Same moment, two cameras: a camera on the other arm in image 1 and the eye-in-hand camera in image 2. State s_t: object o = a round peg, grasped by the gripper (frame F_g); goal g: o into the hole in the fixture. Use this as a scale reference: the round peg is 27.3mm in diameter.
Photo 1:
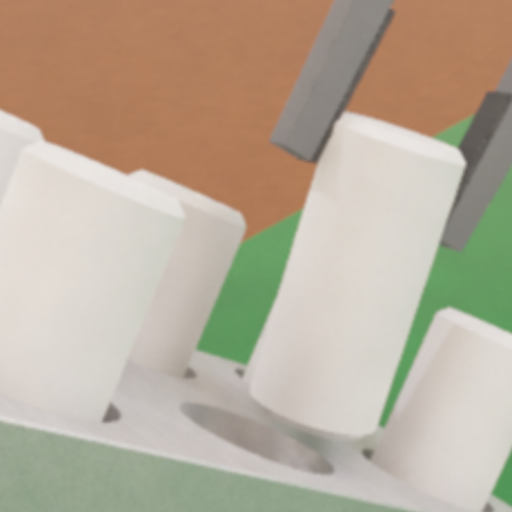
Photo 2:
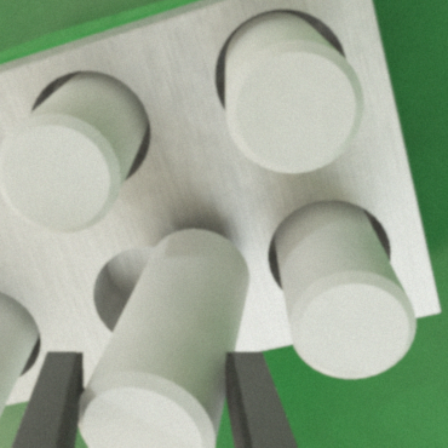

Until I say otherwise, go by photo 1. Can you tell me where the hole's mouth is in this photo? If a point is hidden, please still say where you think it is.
[257, 437]
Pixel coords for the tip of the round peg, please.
[310, 416]
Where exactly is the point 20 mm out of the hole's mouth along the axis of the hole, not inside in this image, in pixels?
[298, 343]
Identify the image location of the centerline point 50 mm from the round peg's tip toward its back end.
[385, 183]
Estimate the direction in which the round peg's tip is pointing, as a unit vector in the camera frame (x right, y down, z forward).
[-0.31, 0.91, 0.28]
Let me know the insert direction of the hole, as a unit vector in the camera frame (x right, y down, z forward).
[-0.41, 0.90, 0.15]
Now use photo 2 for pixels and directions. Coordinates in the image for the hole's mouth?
[149, 298]
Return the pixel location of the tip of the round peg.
[200, 270]
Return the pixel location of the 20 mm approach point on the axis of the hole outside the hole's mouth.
[140, 338]
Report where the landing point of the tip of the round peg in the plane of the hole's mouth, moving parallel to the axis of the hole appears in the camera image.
[201, 261]
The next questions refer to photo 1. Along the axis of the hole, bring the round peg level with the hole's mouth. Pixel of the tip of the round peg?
[300, 439]
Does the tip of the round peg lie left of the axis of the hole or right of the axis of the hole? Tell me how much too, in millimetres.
right, 7.9 mm
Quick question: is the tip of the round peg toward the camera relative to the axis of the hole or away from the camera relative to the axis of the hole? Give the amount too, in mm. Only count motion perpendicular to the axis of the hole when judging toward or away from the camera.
away, 17.4 mm
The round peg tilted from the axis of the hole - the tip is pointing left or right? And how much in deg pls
right, 6 degrees
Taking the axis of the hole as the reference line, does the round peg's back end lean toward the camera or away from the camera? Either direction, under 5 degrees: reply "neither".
toward
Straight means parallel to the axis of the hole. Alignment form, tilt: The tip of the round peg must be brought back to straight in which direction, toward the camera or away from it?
The tip must be brought back 7° toward the camera.
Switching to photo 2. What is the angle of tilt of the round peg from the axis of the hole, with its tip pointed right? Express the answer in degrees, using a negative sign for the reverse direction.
8
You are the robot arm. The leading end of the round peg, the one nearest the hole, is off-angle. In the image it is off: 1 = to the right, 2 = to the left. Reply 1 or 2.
1
